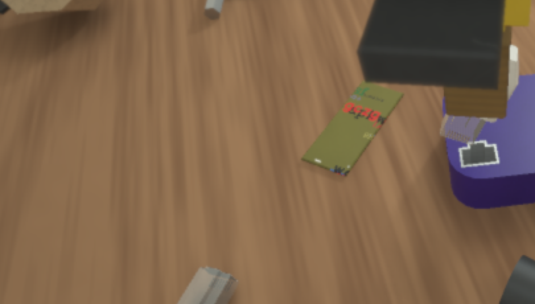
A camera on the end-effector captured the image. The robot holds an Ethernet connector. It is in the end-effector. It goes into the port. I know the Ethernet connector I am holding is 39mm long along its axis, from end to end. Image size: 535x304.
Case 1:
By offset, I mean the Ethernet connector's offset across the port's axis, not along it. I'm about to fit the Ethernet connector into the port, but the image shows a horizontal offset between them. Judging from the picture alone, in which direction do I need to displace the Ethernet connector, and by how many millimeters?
Right, 7.3 mm.
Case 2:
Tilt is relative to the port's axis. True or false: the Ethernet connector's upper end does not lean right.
false
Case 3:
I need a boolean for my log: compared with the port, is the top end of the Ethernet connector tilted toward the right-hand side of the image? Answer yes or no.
yes
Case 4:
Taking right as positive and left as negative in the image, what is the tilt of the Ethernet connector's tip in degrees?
-22°
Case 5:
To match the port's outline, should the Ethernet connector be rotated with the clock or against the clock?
against
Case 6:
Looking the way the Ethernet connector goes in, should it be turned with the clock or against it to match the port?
Against it
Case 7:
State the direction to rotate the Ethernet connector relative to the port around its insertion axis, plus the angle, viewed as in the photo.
counterclockwise, 12°
